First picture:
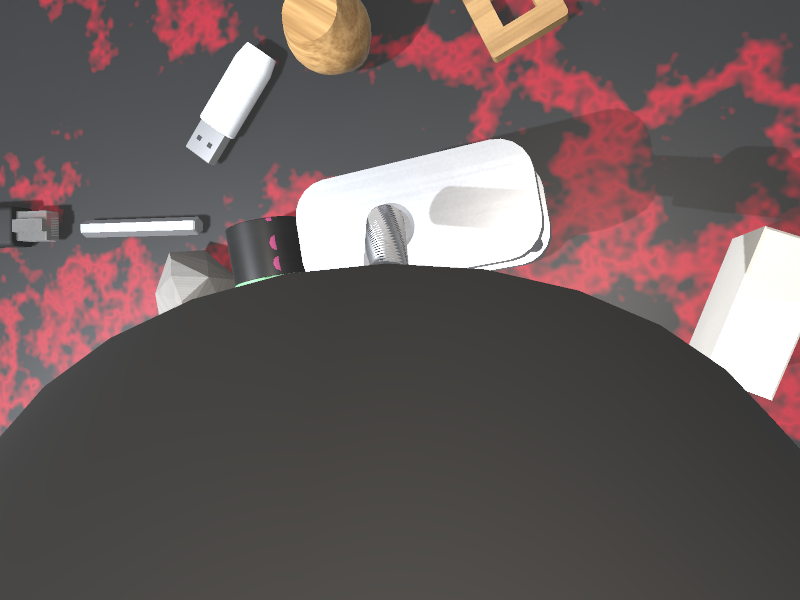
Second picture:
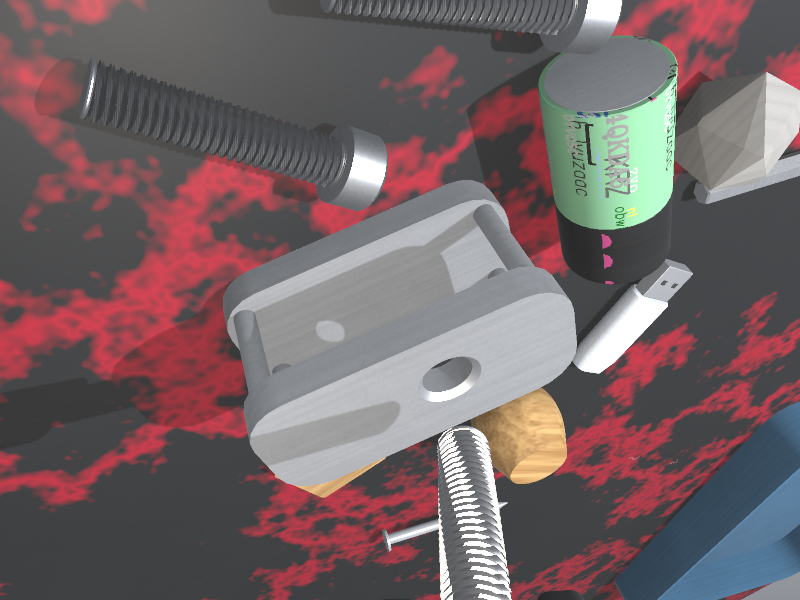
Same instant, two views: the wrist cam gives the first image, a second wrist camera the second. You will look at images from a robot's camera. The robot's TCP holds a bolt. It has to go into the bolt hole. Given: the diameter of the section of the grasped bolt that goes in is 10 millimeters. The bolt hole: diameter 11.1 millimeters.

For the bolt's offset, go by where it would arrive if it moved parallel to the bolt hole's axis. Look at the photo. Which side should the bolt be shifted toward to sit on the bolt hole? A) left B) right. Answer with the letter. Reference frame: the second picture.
B
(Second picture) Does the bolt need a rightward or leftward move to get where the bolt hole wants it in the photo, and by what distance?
Rightward, 3 mm
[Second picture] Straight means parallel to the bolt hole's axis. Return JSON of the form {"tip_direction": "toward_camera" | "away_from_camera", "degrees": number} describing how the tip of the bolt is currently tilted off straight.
{"tip_direction": "away_from_camera", "degrees": 29}
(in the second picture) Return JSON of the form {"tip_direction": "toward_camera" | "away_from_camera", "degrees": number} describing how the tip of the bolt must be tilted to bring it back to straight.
{"tip_direction": "toward_camera", "degrees": 29}
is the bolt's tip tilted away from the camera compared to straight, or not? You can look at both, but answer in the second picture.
yes
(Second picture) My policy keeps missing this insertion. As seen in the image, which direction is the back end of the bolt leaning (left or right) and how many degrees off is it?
Left, 11 degrees
